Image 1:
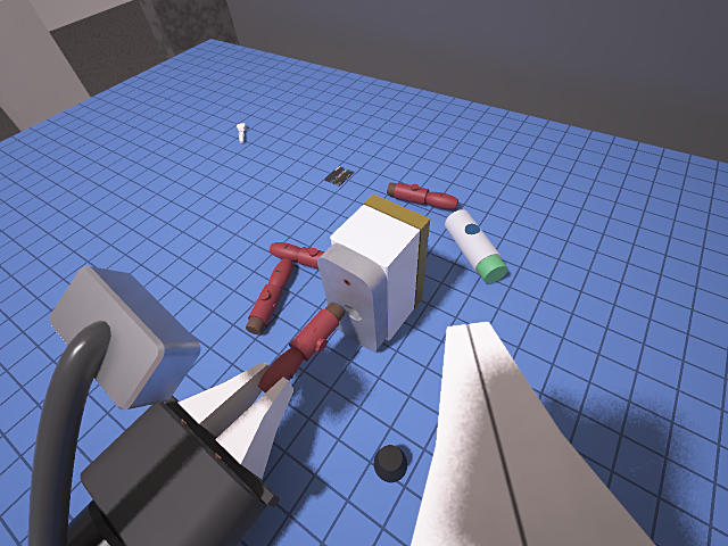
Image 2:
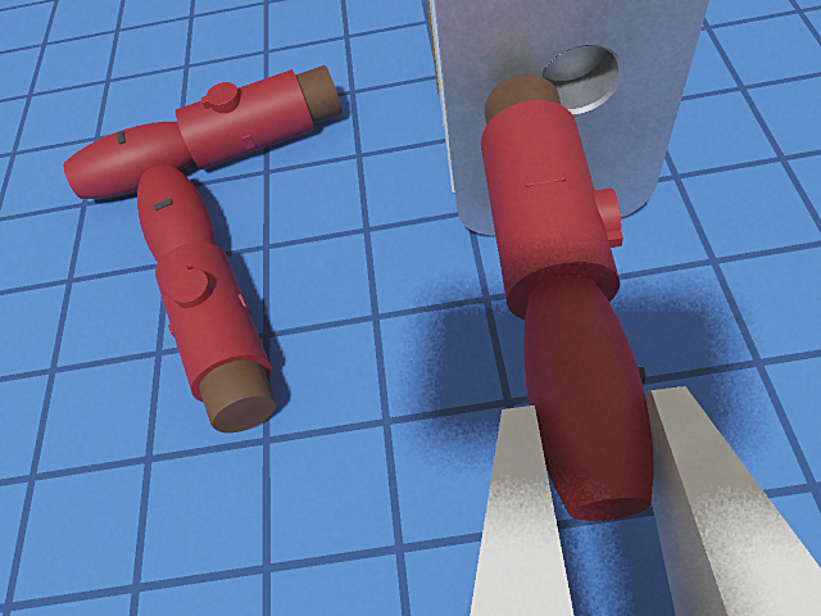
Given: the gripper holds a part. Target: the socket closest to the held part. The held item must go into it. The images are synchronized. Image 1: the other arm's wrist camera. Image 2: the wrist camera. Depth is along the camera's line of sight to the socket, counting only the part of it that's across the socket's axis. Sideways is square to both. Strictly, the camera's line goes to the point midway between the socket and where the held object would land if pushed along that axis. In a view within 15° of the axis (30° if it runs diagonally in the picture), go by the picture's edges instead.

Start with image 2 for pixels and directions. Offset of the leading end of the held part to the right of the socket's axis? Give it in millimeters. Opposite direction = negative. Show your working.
Leading end at [520, 103], socket at [579, 81]
Gap along the axis ≈ 2.8 mm
Pushed straight in, it lands at [518, 93]
Its miss has a component of 62.1 px left
Scale that way ≈ 5.12 px/mm
Offset = 62.1 / 5.12 = 12.1 mm
Answer: -12.1

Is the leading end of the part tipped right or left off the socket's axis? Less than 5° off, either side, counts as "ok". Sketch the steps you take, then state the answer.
Leading end at [520, 103]
50 mm back along its center line: [567, 314]
If it were straight, that would be at [566, 314]
The difference has a component of 0.1 px left
At about 6.27 px/mm, that's 0.1 / 6.27 = 0.0 mm
Its back end leans asin(0.0 / 50) = 0° that way
Answer: ok

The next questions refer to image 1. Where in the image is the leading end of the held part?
[337, 308]

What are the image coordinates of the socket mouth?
[352, 312]

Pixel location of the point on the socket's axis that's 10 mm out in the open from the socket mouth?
[344, 322]

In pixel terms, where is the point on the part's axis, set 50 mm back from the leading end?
[294, 356]

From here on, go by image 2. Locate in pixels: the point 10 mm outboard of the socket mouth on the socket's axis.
[589, 116]

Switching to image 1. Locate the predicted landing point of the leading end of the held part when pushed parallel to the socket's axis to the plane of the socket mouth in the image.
[340, 306]
